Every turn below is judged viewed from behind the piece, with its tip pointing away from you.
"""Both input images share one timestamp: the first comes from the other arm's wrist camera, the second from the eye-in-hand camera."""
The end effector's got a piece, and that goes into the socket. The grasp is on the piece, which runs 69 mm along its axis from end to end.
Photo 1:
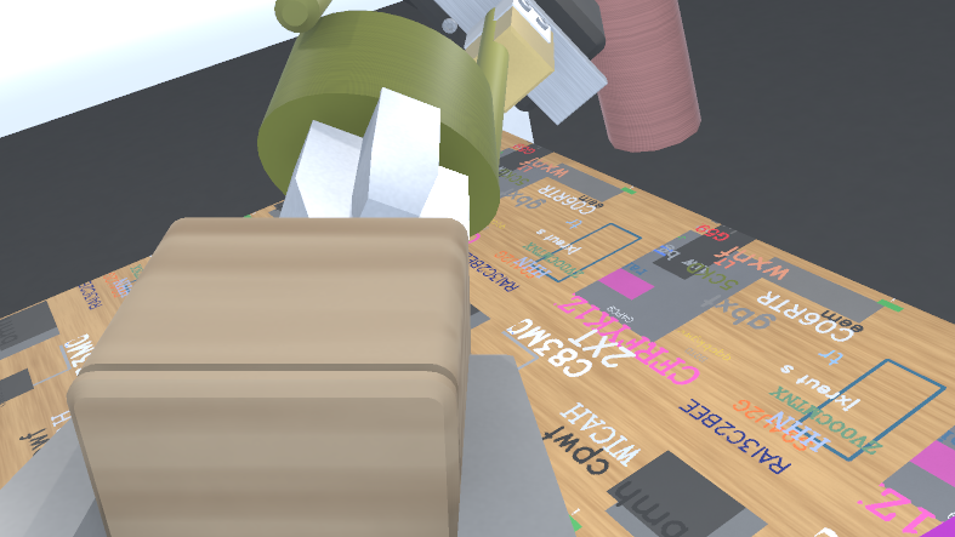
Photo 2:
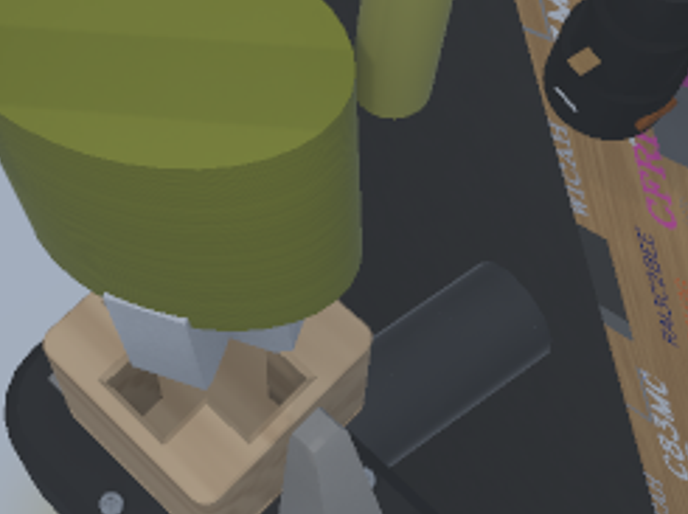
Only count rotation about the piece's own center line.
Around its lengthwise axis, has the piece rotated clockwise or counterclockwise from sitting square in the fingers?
Clockwise
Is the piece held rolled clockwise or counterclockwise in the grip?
Clockwise
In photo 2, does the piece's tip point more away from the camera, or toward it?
Away
